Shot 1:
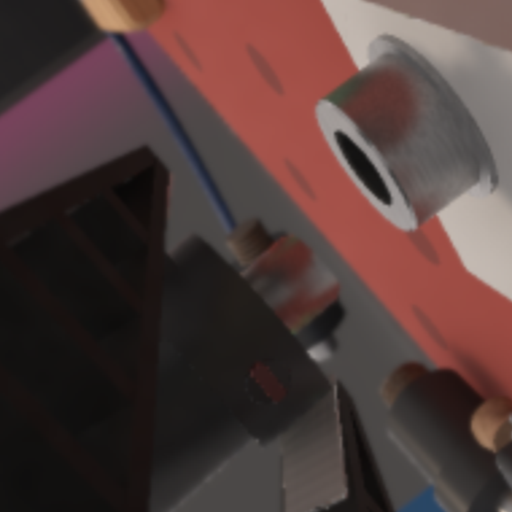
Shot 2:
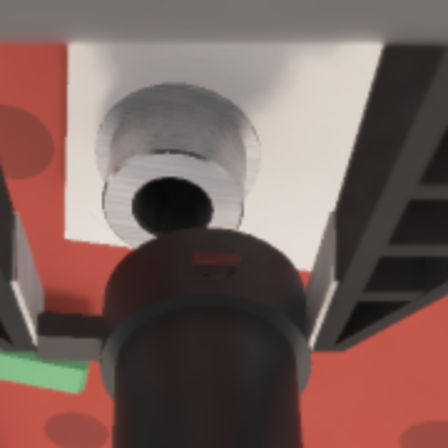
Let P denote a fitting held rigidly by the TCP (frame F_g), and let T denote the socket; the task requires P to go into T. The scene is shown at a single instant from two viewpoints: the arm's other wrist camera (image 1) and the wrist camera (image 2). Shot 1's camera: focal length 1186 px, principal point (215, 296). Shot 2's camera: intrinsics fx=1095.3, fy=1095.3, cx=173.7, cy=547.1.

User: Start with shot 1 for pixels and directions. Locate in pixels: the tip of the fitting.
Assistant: (315, 261)
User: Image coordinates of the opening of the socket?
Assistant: (363, 168)
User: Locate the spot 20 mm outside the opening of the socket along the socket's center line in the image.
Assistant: (233, 264)
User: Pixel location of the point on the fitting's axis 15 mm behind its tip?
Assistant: (224, 343)
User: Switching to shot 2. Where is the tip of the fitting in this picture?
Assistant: (203, 256)
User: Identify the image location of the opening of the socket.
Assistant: (172, 209)
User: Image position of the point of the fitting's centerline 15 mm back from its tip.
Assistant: (205, 341)
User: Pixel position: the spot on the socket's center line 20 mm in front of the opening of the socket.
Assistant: (161, 317)
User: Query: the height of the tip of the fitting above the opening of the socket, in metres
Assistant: 0.0118 m
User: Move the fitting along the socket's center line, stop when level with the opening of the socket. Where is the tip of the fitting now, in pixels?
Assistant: (208, 194)
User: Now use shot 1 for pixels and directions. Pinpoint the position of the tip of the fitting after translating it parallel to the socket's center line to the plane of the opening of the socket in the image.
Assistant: (392, 204)
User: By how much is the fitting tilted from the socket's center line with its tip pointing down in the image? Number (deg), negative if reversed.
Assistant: -5
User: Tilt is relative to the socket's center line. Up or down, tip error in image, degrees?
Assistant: Up 5°
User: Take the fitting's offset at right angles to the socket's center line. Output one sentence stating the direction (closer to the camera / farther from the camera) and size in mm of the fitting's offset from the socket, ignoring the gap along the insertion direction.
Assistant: The fitting is 0.7 mm closer to the camera.
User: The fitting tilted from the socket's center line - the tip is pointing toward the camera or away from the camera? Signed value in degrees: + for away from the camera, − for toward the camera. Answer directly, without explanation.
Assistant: +1
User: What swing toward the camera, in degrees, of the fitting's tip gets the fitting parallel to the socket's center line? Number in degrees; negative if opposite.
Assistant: +1
